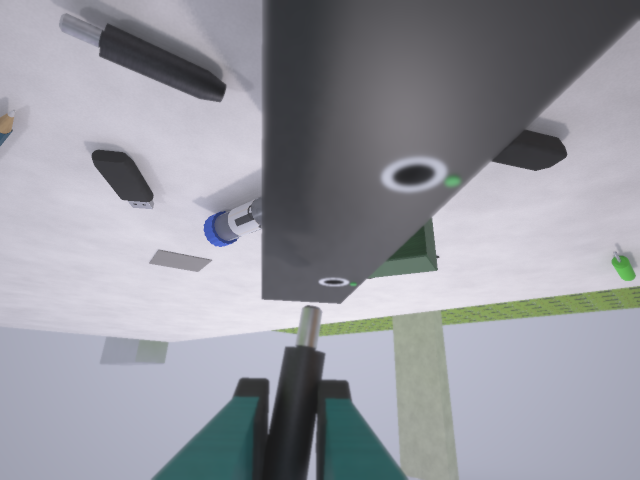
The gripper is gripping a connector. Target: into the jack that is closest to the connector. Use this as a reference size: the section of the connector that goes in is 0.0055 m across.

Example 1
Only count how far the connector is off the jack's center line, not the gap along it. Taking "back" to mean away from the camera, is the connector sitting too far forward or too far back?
too far forward

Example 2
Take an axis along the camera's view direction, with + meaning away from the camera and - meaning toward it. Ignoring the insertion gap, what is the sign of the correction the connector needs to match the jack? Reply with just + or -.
+

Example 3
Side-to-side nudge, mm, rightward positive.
5.7 mm

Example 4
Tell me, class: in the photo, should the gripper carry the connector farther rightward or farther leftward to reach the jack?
It should carry it farther rightward.

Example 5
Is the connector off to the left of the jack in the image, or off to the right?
It's off to the left.

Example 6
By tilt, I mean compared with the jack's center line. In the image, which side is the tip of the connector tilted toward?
Right

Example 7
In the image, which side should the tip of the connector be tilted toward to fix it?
Left
